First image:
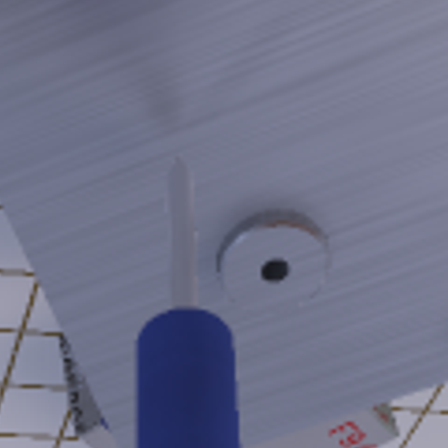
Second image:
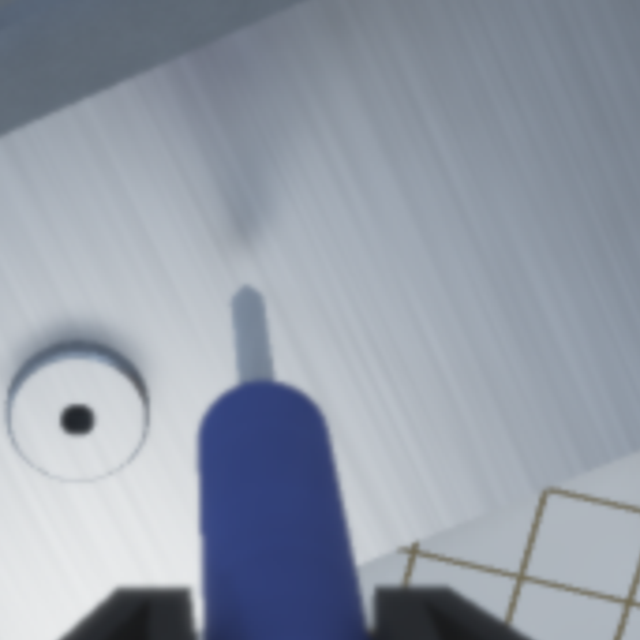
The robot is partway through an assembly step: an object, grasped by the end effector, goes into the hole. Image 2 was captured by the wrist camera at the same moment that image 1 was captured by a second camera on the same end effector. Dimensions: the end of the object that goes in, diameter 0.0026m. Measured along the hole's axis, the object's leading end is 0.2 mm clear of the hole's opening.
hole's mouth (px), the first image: (275, 270)
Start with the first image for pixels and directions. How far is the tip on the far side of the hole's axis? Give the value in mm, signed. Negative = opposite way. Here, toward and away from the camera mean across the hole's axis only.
-16.2
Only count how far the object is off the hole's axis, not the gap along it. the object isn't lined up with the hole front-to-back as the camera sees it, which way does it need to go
back, away from the camera
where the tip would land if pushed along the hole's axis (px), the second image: (245, 285)
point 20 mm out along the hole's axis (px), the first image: (305, 392)
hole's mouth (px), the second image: (77, 420)
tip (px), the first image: (179, 156)
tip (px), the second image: (245, 286)
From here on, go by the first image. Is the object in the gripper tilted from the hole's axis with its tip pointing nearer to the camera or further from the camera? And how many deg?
nearer, 0.5°
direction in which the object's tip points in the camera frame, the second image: [0.04, -0.20, 0.98]
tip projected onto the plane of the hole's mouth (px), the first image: (178, 155)
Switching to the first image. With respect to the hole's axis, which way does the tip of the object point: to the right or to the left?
right
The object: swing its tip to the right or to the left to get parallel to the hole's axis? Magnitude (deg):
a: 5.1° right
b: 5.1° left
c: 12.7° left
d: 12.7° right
b
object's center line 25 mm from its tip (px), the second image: (260, 416)
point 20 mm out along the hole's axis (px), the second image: (74, 559)
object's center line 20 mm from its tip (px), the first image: (182, 282)
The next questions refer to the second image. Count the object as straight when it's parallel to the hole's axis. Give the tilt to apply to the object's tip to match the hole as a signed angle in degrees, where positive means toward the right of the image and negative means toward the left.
-1.8°
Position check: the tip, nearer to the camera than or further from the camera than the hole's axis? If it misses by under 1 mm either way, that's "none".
nearer
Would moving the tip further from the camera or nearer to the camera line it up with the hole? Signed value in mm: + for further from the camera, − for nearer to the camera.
10.7
